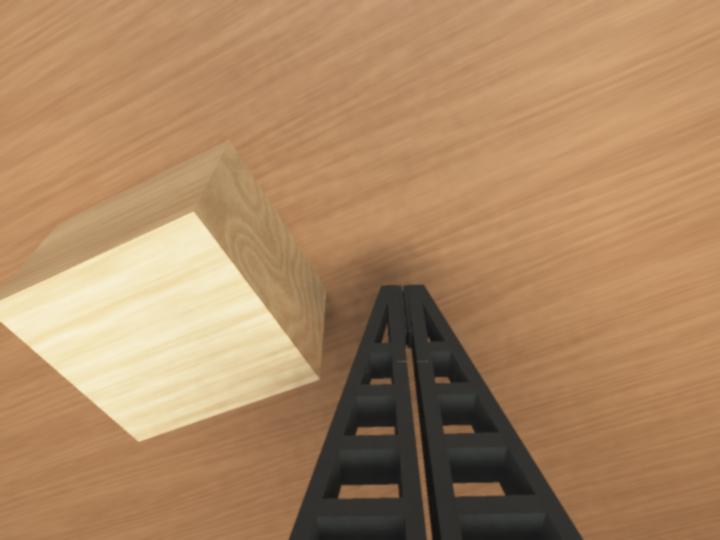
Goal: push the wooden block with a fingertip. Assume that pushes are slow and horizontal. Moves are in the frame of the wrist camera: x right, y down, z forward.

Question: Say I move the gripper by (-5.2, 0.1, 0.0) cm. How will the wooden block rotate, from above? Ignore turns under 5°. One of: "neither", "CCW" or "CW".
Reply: CCW

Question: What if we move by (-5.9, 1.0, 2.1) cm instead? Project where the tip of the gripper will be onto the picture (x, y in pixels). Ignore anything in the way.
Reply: (209, 322)

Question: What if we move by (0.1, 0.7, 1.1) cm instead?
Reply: (403, 315)

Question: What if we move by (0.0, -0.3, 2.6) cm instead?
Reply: (396, 281)
